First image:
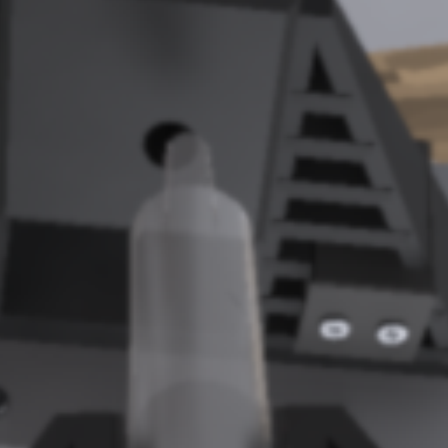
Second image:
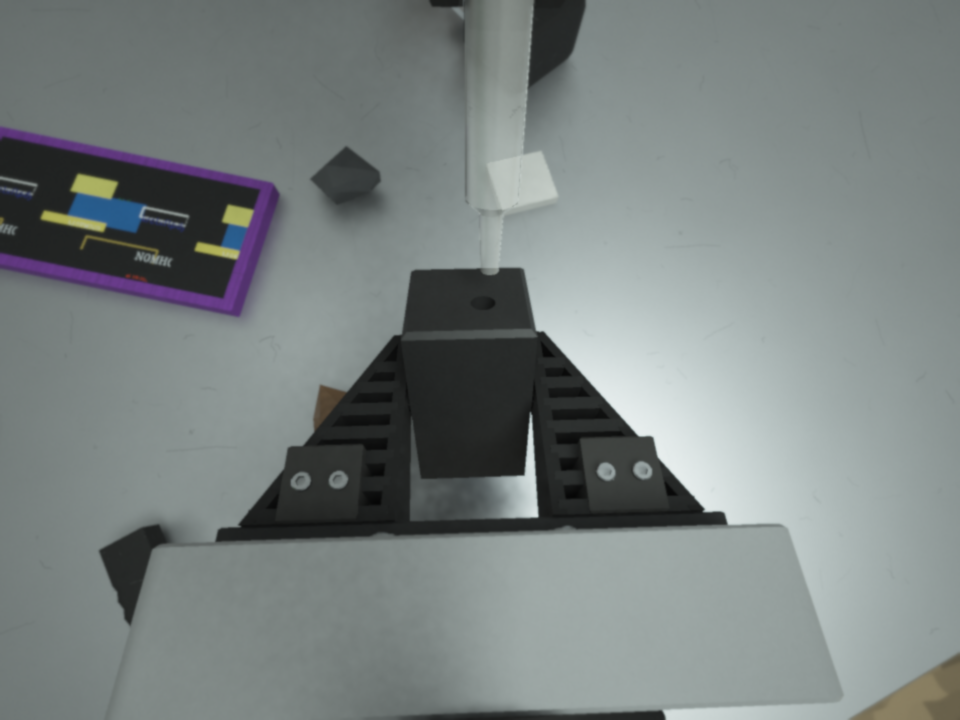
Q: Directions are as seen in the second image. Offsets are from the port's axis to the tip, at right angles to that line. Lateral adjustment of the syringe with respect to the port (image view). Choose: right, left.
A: Left
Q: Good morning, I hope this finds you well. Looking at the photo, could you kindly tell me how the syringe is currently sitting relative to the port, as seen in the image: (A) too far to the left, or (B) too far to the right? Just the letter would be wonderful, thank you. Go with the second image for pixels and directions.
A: B
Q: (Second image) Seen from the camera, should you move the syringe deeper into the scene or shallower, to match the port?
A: Shallower
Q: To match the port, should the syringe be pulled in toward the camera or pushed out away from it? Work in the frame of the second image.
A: Pulled in
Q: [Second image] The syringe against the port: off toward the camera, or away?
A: away
